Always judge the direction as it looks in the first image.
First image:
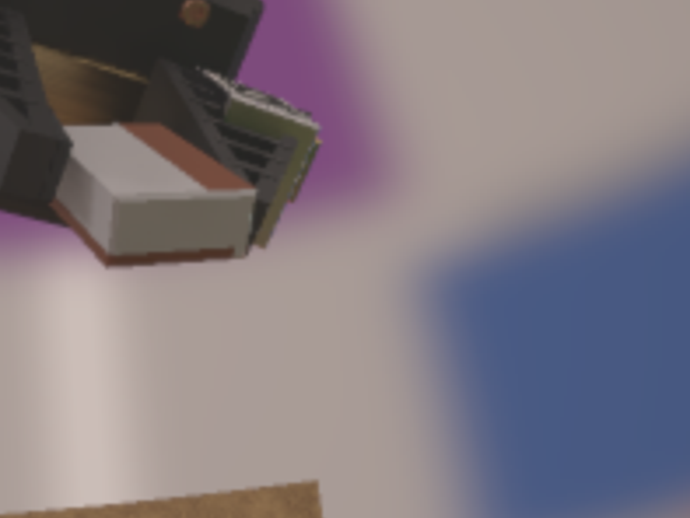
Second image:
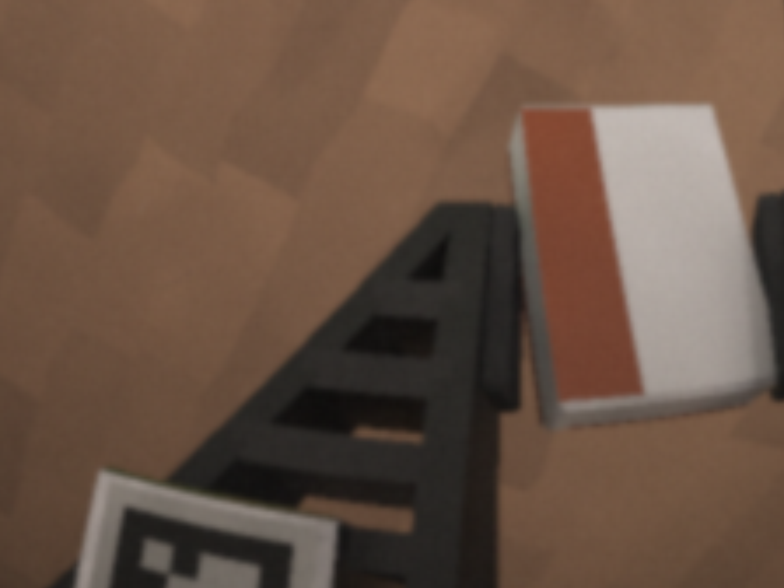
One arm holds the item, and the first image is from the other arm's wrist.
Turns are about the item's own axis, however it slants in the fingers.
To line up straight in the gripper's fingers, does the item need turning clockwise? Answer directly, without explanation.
Yes
